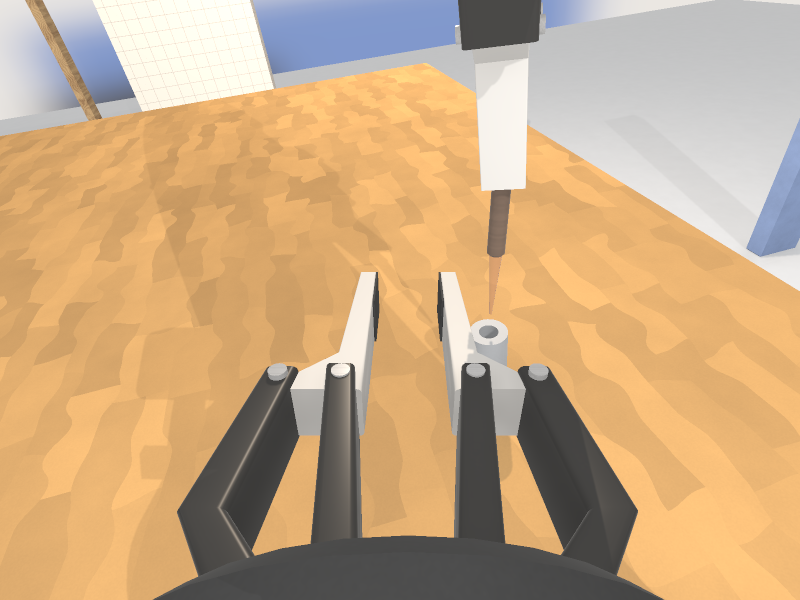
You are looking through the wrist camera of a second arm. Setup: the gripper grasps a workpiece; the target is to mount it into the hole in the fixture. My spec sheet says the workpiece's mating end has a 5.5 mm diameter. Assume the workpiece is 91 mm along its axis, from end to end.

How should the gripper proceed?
Tilt the workpiece's rear end 4 degrees to the left and 6 degrees nearer to the camera, pivoting on its tip. Move the workpiece 3.3 mm nearer to the camera. Then guide it straight in.
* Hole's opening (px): [488, 331]
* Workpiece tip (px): [490, 313]
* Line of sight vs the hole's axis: 47 degrees
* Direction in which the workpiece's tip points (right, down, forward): [0.02, 0.84, 0.54]
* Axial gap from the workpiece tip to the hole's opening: 8.0 mm
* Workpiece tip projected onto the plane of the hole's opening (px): [490, 326]
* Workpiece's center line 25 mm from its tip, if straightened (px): [490, 268]
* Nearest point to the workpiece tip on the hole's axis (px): [488, 318]
